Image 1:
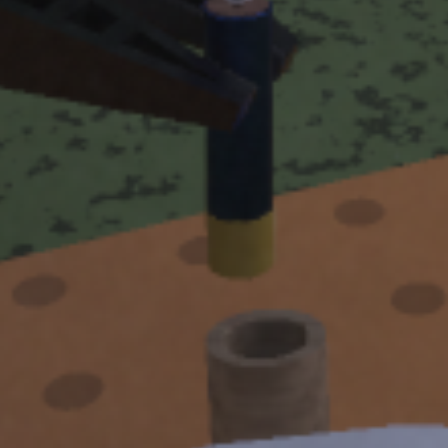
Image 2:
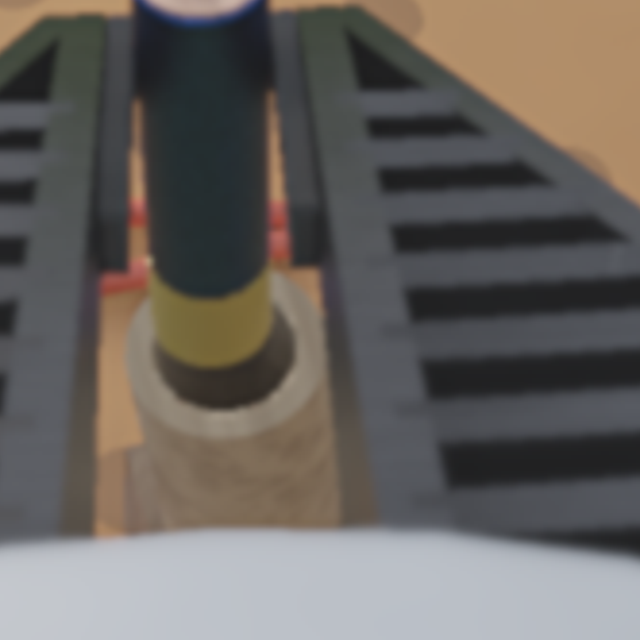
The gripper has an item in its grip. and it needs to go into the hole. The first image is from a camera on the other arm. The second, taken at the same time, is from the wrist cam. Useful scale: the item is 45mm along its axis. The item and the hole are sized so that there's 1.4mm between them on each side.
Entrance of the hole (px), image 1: [266, 336]
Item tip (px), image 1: [240, 263]
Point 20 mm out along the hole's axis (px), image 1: [260, 218]
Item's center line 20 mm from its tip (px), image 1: [239, 148]
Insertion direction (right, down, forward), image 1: [0.03, 0.98, 0.20]
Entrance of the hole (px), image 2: [225, 348]
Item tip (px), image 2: [211, 319]
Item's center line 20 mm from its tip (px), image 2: [206, 176]
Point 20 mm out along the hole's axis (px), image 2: [206, 231]
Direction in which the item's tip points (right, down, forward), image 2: [0.01, 0.74, 0.67]
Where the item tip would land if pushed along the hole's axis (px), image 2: [222, 384]
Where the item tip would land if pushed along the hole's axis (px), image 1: [244, 332]

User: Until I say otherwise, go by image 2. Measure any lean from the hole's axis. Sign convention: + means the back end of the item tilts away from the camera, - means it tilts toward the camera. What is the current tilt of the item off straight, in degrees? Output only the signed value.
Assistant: +3

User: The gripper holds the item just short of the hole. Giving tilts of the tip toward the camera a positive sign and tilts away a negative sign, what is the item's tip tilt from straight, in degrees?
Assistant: +3°

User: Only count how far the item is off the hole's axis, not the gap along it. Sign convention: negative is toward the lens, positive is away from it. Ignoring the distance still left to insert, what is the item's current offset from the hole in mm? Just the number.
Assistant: -3.8

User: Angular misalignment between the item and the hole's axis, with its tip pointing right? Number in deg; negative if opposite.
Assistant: -4

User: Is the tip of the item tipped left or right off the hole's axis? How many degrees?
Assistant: 4° left
